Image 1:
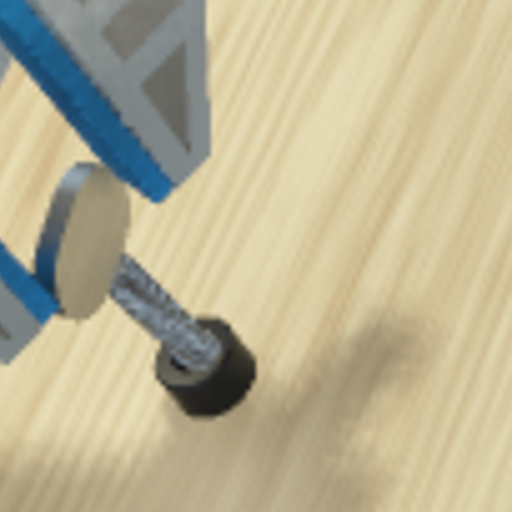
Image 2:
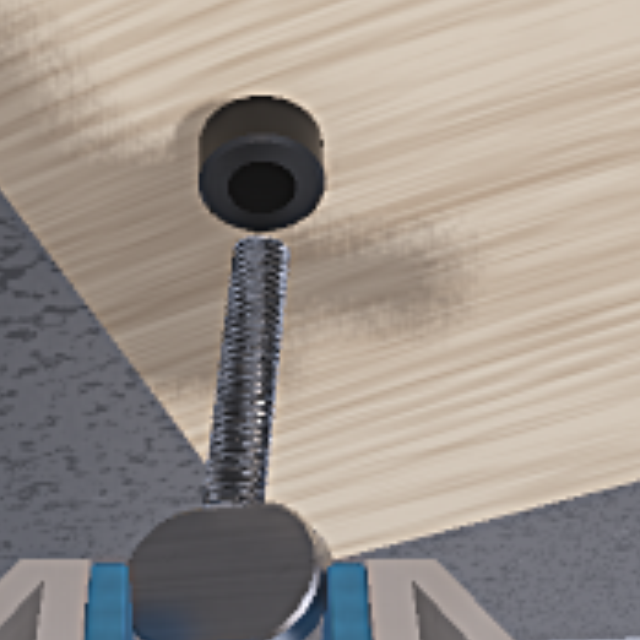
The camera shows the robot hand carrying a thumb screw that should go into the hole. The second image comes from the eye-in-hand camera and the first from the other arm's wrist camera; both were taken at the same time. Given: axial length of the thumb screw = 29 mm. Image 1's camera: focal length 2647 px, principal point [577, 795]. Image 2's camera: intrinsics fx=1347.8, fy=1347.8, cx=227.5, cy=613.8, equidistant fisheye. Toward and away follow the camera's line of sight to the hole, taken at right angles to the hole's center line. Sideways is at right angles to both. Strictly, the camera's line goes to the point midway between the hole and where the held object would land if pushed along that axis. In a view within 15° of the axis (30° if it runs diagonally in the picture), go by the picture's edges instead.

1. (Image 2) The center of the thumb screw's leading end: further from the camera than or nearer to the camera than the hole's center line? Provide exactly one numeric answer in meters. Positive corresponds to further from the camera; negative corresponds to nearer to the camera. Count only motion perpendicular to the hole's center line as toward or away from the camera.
0.0035
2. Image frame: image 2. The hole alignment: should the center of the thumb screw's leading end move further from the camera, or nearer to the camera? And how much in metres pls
0.0035 m nearer
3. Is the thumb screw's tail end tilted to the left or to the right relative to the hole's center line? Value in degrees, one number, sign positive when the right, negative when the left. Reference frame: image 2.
-6
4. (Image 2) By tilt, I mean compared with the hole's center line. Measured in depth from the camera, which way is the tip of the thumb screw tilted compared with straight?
Toward the camera
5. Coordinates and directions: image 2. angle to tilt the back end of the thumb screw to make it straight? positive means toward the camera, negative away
+13°
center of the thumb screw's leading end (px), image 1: [200, 352]
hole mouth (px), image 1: [191, 351]
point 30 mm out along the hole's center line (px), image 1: [22, 149]
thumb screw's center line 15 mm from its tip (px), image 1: [130, 287]
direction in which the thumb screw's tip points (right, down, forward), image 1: [0.28, 0.23, 0.93]
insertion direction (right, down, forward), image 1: [0.36, 0.44, 0.82]
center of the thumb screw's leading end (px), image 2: [262, 249]
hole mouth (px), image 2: [262, 187]
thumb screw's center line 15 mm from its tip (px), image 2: [240, 441]
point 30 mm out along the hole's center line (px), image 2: [271, 541]
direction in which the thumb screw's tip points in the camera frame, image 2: [0.10, -0.93, 0.34]
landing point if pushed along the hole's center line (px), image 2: [261, 226]
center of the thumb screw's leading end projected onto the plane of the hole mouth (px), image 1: [212, 367]
